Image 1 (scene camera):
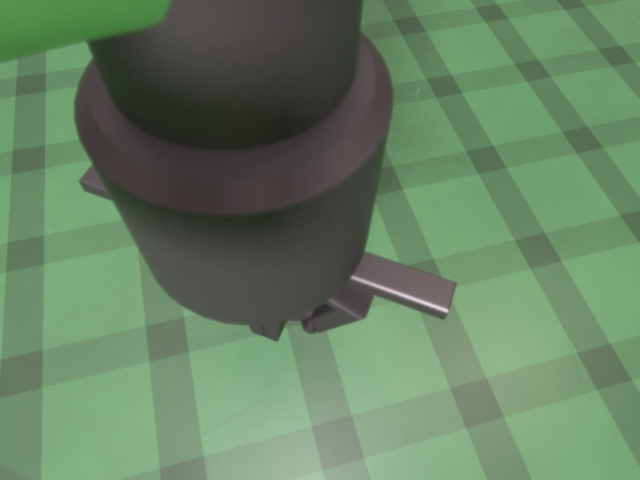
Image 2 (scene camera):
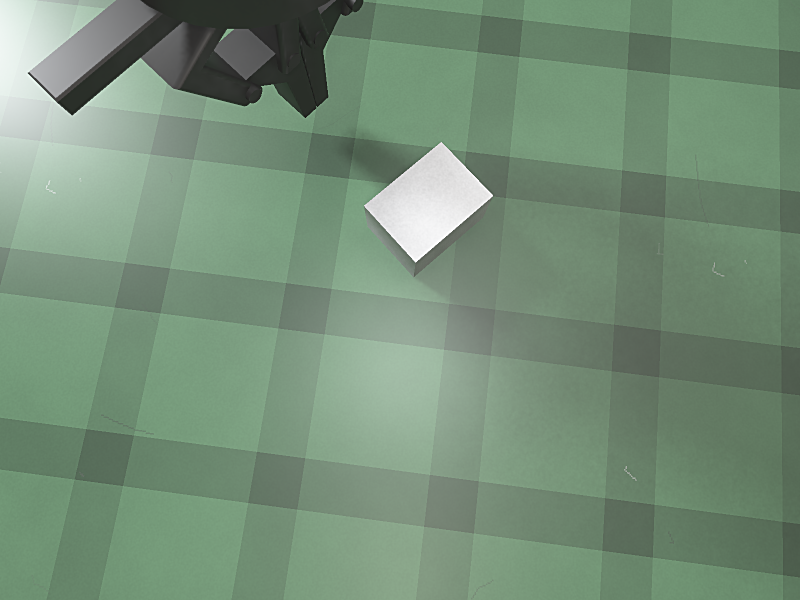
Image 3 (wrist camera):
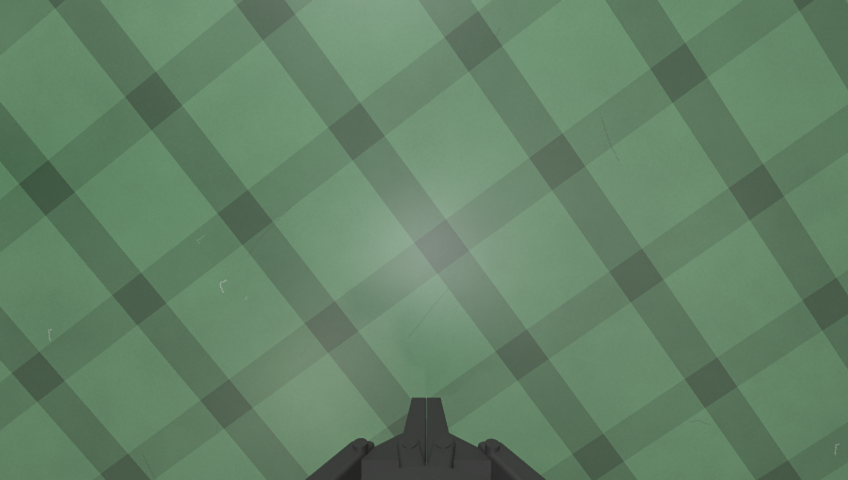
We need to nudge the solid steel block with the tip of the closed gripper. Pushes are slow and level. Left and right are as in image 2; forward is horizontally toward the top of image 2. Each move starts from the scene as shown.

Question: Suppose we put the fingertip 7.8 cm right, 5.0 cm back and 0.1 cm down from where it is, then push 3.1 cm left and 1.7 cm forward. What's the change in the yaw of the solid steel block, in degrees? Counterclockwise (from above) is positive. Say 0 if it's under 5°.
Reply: 42

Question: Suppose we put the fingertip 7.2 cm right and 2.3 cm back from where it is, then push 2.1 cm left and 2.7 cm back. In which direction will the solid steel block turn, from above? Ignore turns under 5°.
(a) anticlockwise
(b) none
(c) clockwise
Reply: c
